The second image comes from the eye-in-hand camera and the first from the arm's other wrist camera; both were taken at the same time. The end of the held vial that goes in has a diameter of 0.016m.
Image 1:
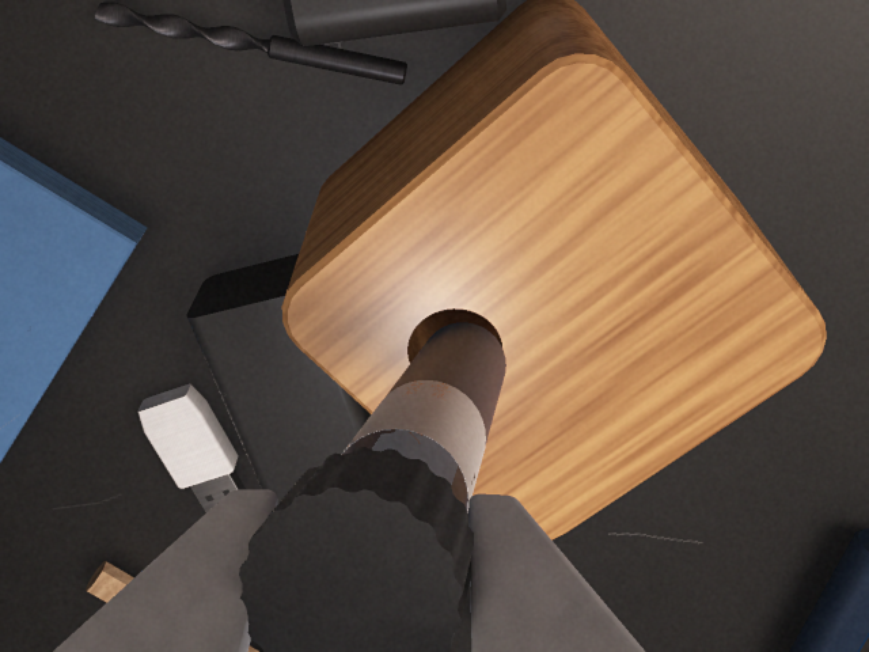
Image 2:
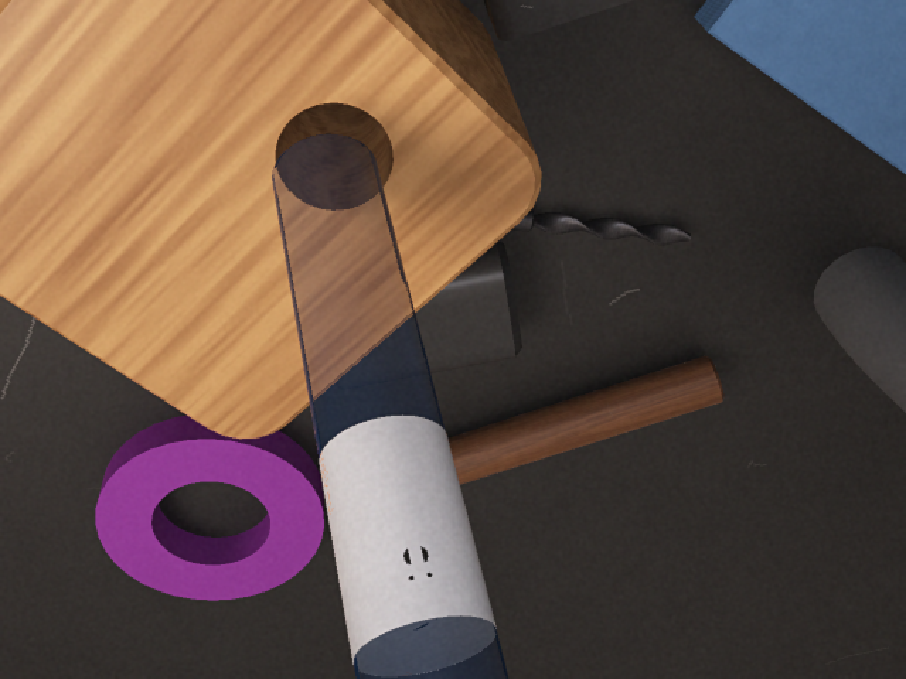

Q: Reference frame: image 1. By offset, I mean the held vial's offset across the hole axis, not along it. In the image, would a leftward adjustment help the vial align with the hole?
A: Yes

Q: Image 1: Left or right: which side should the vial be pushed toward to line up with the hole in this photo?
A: left

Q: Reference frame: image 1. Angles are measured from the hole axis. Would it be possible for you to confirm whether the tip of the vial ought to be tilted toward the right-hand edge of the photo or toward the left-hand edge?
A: It ought to be tilted toward the left-hand edge.

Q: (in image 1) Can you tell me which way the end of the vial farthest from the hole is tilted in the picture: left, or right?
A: Left

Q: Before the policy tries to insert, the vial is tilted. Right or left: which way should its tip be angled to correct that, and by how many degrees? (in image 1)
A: Left, 6 degrees

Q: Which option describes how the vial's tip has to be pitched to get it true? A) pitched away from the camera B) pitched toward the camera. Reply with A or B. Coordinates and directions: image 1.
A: B

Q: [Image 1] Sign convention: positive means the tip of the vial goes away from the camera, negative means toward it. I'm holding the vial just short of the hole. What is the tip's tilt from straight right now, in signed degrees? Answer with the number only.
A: 18
